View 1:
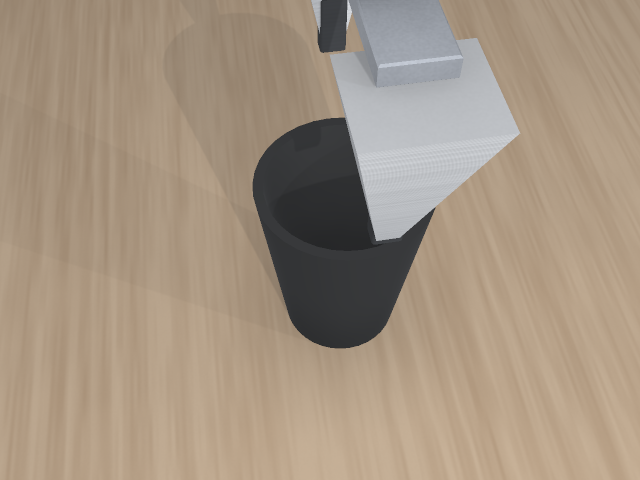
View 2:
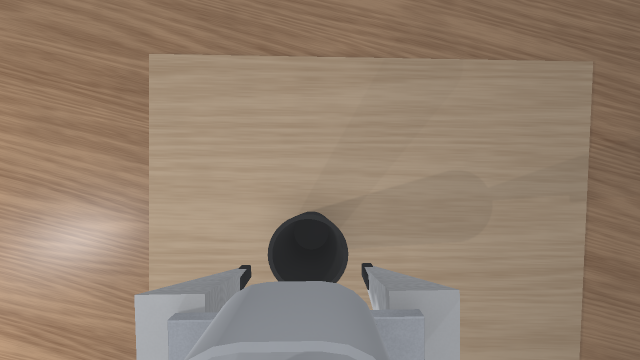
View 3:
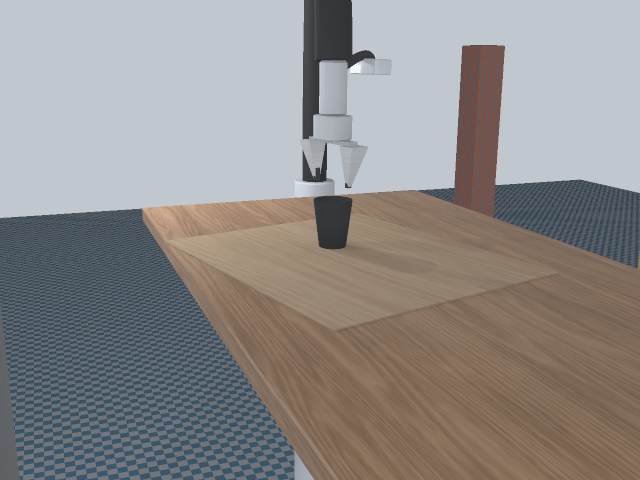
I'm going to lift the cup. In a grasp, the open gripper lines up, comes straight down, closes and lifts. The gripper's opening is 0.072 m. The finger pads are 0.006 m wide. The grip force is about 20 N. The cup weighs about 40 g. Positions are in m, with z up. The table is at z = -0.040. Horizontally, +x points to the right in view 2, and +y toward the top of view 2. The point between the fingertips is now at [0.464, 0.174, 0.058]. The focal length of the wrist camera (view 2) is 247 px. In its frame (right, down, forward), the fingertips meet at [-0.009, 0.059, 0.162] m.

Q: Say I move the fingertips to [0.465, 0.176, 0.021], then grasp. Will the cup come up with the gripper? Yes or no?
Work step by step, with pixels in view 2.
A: Open fingertips: [265, 250] and [354, 249]
Their height above the table: 0.061 m
Way in: clear.
The fingers overlap it by 0.013 m from their tips.
Width at the pads: 0.059 m
Once gripped, the pads press on it head-on.
Weight: about 40 g
Center of mass: [310, 240], 0.001 m horizontally from the middle of where it's gripped
The pads can hold that.
Answer: Yes
